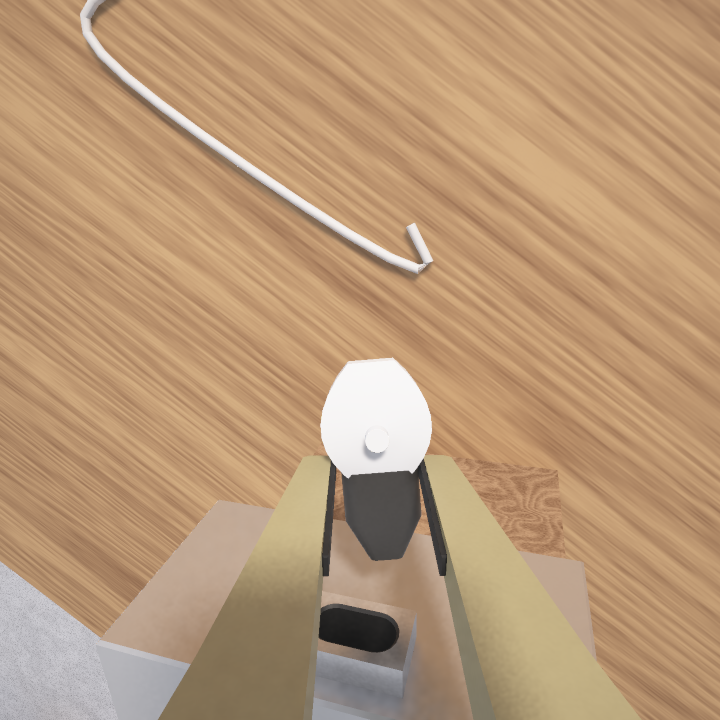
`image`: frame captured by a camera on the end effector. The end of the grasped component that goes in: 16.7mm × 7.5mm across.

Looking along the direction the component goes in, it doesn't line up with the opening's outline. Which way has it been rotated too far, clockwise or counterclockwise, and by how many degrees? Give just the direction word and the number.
counterclockwise 17
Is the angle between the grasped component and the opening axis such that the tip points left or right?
Right
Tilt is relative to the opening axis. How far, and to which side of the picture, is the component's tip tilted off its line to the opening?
3° to the right
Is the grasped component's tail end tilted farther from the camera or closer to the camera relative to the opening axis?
Farther
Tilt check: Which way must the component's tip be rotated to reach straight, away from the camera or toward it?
The tip must be rotated 15° away from the camera.
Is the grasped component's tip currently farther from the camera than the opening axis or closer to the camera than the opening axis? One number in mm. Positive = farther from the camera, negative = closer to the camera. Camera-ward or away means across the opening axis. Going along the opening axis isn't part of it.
7.9
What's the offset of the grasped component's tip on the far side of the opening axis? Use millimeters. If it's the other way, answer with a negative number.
7.9
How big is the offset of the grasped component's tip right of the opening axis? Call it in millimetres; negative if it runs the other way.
7.4
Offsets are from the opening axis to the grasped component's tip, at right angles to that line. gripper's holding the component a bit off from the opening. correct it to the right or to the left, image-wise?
to the left
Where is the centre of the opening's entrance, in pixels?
(354, 626)
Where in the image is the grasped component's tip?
(386, 556)
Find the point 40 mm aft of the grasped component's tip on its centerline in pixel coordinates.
(372, 378)
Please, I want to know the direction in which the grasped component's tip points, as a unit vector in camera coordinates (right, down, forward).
[0.08, 0.99, 0.13]
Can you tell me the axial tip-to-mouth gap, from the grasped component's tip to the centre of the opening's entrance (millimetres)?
11.9 mm
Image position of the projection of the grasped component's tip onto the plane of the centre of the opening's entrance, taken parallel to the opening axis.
(387, 596)
